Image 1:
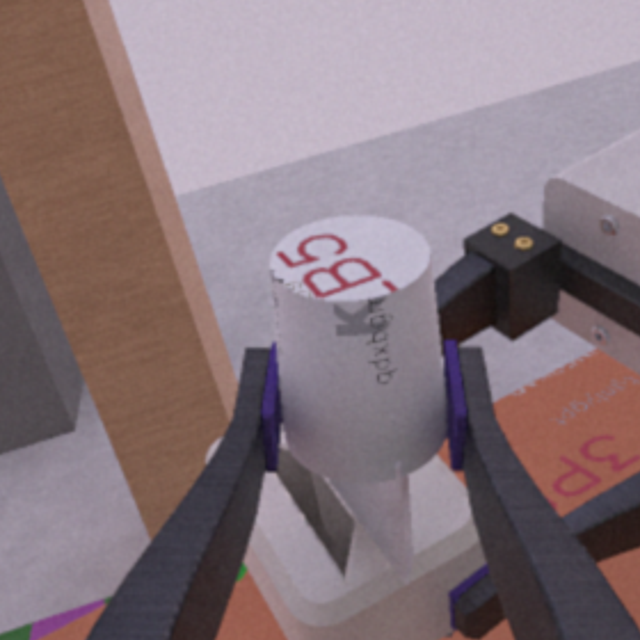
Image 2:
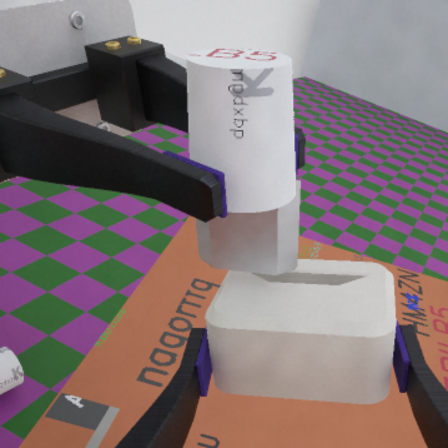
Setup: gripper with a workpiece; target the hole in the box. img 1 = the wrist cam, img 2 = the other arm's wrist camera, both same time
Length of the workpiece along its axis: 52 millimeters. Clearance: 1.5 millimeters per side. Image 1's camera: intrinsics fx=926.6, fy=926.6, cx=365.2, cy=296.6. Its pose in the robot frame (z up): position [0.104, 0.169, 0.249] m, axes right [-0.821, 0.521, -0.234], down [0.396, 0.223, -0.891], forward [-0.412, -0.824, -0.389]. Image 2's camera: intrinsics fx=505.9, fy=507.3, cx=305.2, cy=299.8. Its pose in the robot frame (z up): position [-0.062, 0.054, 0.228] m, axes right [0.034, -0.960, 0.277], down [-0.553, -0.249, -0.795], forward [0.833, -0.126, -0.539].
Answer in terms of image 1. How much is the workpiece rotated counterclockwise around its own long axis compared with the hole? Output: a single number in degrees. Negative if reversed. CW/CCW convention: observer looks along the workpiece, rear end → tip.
-1
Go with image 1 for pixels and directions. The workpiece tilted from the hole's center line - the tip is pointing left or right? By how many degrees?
left, 3 deg
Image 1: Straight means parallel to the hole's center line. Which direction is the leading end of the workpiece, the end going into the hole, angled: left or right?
left
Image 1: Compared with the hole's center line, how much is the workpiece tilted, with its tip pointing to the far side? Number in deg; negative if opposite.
-5
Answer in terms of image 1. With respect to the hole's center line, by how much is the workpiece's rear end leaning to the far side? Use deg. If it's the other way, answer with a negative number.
5
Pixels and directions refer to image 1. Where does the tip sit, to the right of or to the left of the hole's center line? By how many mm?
right, 9 mm
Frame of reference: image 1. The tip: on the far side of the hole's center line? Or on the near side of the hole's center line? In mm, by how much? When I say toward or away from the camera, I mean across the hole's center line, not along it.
near side, 13 mm
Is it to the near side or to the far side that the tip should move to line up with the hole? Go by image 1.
far side
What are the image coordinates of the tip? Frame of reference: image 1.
[375, 526]
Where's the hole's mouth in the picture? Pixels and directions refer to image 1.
[312, 493]
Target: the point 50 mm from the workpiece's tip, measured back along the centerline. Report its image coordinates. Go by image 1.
[350, 265]
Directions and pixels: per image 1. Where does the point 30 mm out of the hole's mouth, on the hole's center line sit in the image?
[283, 370]
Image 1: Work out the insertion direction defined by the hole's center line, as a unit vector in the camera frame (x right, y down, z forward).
[0.11, 0.77, 0.63]
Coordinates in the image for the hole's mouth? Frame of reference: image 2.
[305, 276]
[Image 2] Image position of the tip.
[246, 268]
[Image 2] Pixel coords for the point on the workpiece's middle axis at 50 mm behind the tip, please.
[239, 66]
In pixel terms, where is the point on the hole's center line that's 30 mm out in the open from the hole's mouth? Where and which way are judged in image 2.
[304, 168]
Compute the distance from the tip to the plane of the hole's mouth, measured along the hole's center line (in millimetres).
4 mm
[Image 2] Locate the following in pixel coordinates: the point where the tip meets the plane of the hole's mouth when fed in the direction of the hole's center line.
[247, 281]
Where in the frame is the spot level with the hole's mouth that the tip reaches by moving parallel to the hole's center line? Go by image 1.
[378, 541]
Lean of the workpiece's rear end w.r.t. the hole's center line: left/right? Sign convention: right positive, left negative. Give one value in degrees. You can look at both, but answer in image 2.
3
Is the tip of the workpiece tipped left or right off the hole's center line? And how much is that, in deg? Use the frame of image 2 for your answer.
left, 3 deg
